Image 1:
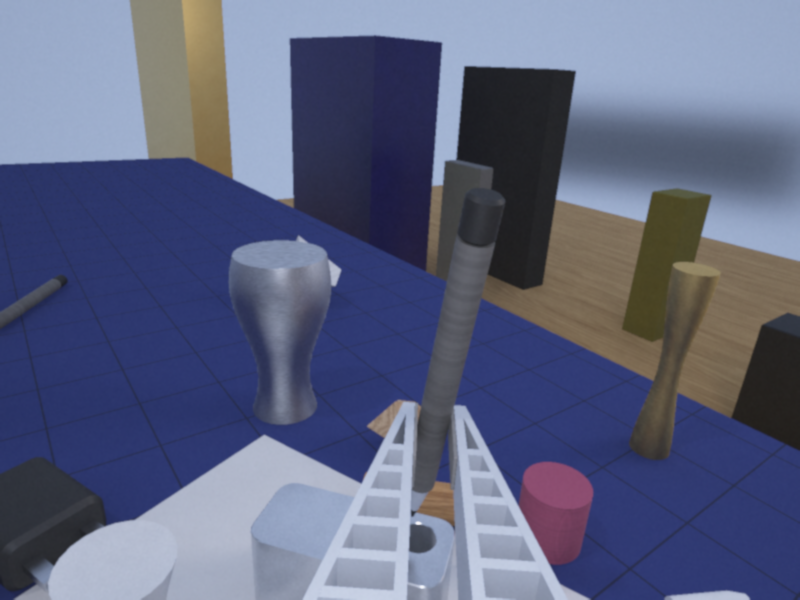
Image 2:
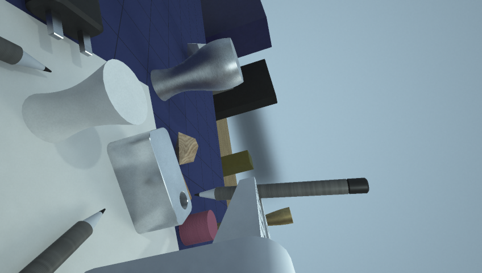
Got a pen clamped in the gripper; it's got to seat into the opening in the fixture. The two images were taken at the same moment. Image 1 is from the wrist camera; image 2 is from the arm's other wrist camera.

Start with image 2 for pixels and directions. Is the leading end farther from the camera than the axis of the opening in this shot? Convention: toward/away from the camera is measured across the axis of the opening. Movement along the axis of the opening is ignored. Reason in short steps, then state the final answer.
Image 2: leading end at [194, 194], opening at [183, 200]
Image 1: leading end at [412, 515], opening at [417, 537]
Let g be the gap along the axis, d the offset away from image 2's camera, and s the offset downward in image 2
s ≈ -2.0 mm
In image 2 it looks 8.8 mm out along the axis: 0.91 g + 0.41 d = 8.8
In image 1 it looks -2.5 mm across the axis (right is positive): 0.49 d + 0.87 s = -2.5
Solving: g = 10.4 mm, d = -1.6 mm
So: no

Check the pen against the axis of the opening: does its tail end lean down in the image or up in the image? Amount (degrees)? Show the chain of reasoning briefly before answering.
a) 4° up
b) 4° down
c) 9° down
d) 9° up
Leading end at [194, 194]
50 mm back along its center line: [255, 191]
If it were straight, that would be at [254, 180]
The difference has a component of 11.1 px down in the image
At about 1.35 px/mm, that's 11.1 / 1.35 = 8.2 mm
Its tail end leans asin(8.2 / 50) = 9° that way, so its leading end points up in the image
So: c

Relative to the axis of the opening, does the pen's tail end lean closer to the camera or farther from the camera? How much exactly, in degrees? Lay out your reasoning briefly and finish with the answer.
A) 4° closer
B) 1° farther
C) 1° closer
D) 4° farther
If it were straight, the pen would be seen about 68° from end-on
It's seen about 64° from end-on
Its tail end leans 68 - 64 = 4° closer to the camera, so its leading end points farther from the camera
So: A

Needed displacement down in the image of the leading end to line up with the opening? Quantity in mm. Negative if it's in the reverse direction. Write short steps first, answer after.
Leading end at [194, 194], opening at [183, 200]
Gap along the axis ≈ 10.3 mm
Pushed straight in, it lands at [182, 197]
Its miss has a component of 2.6 px up in the image
Scale that way ≈ 1.26 px/mm
Offset = 2.6 / 1.26 = 2.1 mm
So: 2.1
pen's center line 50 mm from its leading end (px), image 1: [435, 416]
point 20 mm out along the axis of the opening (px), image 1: [420, 495]
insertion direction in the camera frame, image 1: [-0.05, 0.93, 0.38]
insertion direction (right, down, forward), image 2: [-0.95, 0.26, 0.15]
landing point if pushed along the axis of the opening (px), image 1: [410, 537]

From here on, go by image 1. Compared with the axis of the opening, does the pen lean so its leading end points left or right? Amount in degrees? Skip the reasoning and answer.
left, 6°

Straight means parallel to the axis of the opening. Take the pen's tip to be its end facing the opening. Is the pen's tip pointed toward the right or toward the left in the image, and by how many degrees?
Toward the left, 6°

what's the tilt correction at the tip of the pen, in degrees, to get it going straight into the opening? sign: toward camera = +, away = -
+9°
